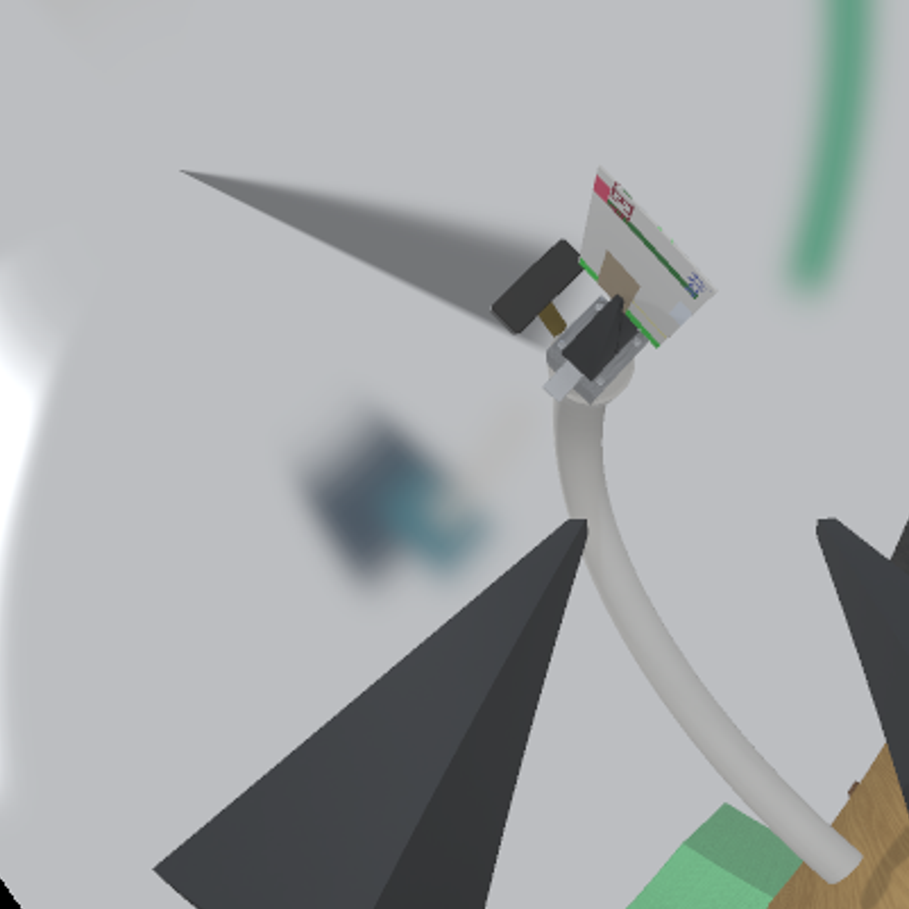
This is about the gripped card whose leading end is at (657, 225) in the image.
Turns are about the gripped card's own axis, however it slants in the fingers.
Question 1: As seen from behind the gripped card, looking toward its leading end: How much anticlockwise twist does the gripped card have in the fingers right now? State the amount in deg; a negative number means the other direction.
5.0
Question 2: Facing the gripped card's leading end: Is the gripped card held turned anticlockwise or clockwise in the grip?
Clockwise
